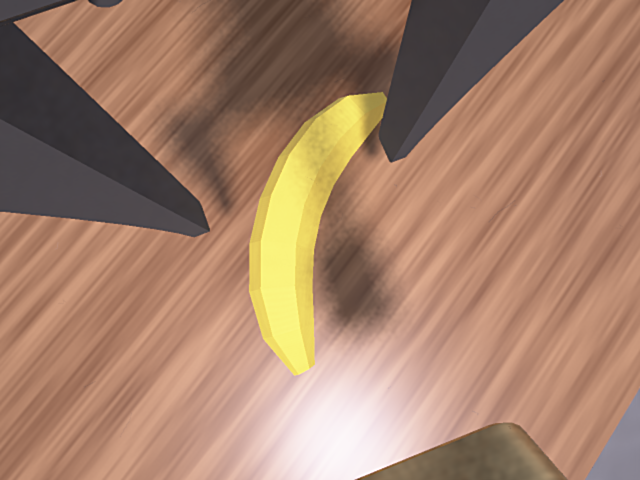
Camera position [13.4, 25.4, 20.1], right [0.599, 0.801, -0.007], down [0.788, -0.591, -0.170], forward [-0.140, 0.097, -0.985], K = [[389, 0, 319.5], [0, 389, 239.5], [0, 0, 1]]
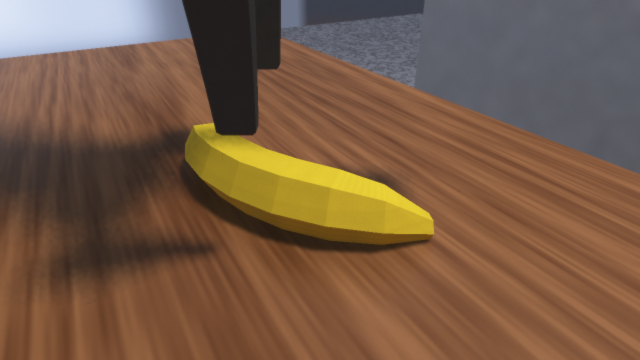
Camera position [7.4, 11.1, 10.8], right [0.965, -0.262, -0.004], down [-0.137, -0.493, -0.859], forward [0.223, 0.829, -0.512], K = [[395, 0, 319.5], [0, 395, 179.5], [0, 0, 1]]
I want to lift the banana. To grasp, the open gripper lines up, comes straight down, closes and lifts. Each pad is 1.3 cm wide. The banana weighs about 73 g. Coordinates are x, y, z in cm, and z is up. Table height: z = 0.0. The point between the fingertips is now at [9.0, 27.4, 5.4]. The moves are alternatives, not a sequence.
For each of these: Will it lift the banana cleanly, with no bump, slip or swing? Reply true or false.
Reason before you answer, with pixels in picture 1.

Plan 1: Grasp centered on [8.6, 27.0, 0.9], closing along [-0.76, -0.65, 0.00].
Open fingertips: [218, 194] and [363, 225]
Their height above the table: 0.9 cm
Way in: clear.
The fingers overlap it by 1.8 cm from their tips.
Width at the pads: 3.2 cm
Once gripped, the pads press on it about 5° from head-on.
Weight: about 73 g
Center of mass: [303, 211], 0.7 cm horizontally from the middle of where it's gripped
The pads can hold that.
Answer: true

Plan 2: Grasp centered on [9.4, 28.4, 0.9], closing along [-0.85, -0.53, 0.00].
Open fingertips: [254, 180] and [391, 232]
Their height above the table: 0.9 cm
Way in: clear.
The fingers overlap it by 1.9 cm from their tips.
Width at the pads: 3.1 cm
Once gripped, the pads press on it head-on.
Weight: about 73 g
Center of mass: [303, 211], 0.9 cm horizontally from the middle of where it's gripped
The pads can hold that.
Answer: true

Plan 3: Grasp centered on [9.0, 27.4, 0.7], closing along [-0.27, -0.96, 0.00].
Open fingertips: [233, 238] and [369, 186]
Their height above the table: 0.7 cm
Way in: clear.
The fingers overlap it by 2.0 cm from their tips.
Width at the pads: 4.9 cm
Once gripped, the pads press on it head-on.
Weight: about 73 g
Center of mass: [303, 211], 0.4 cm horizontally from the middle of where it's gripped
The pads can hold that.
Answer: true

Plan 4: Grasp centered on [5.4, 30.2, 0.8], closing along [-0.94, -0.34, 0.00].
Open fingertips: [246, 91] and [364, 164]
Their height above the table: 0.8 cm
Way in: clear.
The fingers overlap it by 1.8 cm from their tips.
Width at the pads: 3.1 cm
Once gripped, the pads press on it about 5° from head-on.
Weight: about 73 g
Center of mass: [303, 211], 4.0 cm horizontally from the middle of where it's gripped
The pads can hold that.
Answer: true

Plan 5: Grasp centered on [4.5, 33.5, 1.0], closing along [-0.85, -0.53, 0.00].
Open fingertips: [280, 56] and [410, 102]
Their height above the table: 1.0 cm
Way in: clear.
The fingers overlap it by 0.4 cm from their tips.
They meet a corner or a slope.
That's too steep for friction to hold.
Answer: false
